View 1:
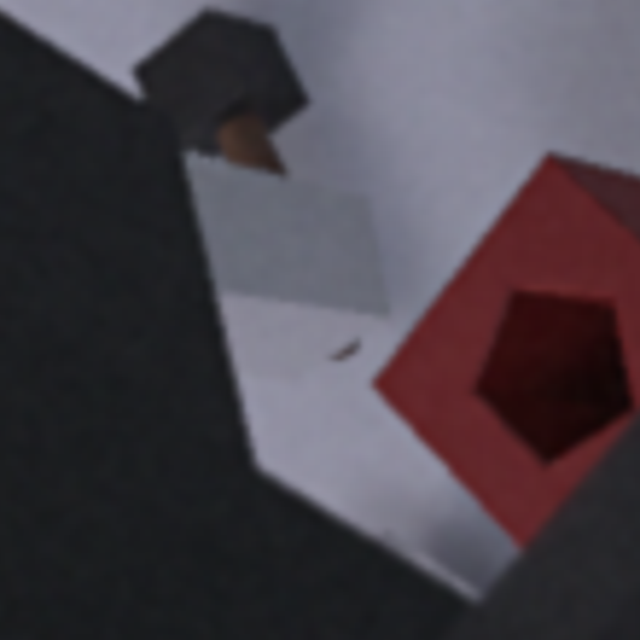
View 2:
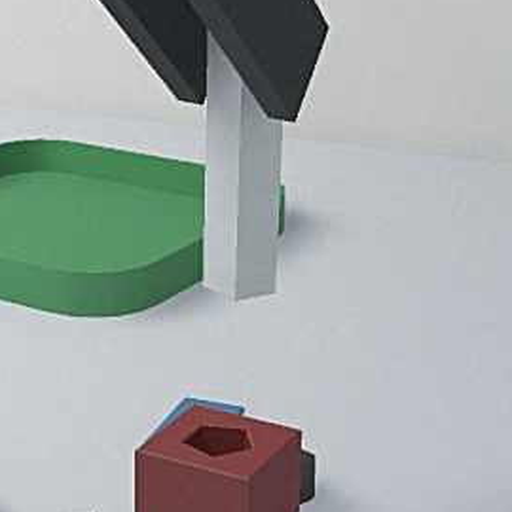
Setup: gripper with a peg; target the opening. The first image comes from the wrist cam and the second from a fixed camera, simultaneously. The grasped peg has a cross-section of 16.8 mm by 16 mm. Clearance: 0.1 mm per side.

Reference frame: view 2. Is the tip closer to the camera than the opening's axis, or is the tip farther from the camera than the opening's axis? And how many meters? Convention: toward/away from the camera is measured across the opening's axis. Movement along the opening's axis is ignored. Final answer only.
farther, 0.003 m

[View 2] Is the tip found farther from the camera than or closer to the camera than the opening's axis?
farther

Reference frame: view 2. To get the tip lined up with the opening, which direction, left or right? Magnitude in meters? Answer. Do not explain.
left, 0.004 m

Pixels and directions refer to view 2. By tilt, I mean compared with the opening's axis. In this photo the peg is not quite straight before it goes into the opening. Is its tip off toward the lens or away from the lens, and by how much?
Away from the lens, 6°

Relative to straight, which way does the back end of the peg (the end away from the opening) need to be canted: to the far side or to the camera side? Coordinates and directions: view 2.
Far side

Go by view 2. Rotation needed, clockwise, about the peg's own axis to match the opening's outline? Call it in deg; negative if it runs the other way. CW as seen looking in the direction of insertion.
0
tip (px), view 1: [307, 276]
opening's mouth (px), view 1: [553, 369]
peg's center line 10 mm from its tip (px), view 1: [246, 266]
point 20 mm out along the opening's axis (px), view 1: [439, 352]
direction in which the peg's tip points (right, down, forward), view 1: [0.60, 0.17, 0.78]
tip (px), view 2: [240, 285]
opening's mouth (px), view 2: [219, 439]
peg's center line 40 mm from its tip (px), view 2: [246, 121]
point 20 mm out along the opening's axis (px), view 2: [220, 363]
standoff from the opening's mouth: 0.039 m
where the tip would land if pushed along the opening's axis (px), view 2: [237, 434]
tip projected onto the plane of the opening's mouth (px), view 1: [539, 316]
